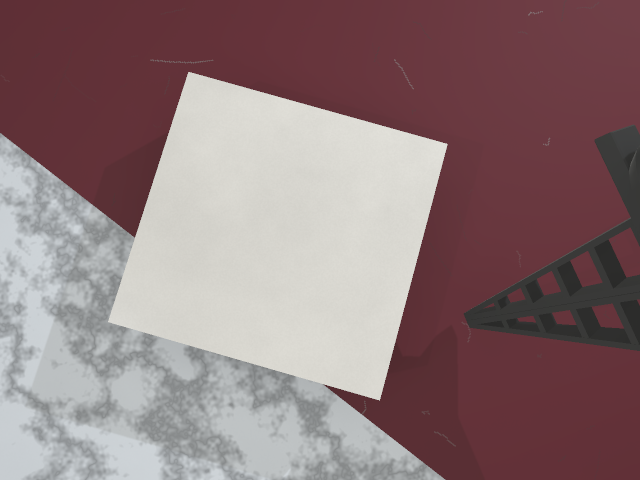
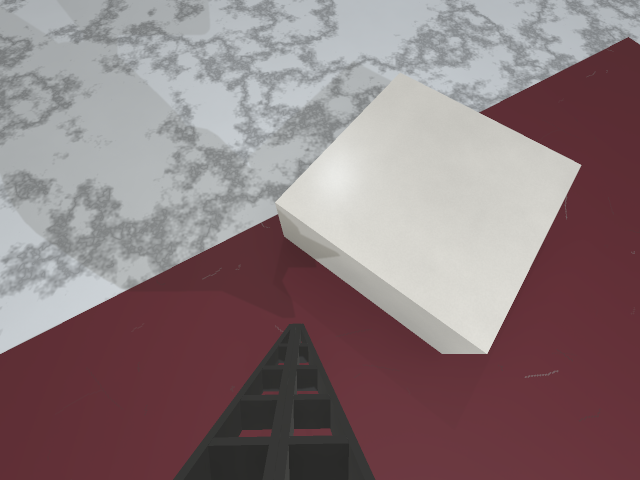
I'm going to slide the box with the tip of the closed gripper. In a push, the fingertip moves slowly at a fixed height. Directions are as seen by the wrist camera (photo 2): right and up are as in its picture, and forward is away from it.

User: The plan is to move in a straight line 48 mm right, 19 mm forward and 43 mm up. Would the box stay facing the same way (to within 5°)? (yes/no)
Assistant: yes

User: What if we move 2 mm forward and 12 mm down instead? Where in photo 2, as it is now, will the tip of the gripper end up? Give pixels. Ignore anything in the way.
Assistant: (296, 351)

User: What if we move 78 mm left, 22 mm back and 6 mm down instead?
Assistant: (117, 357)
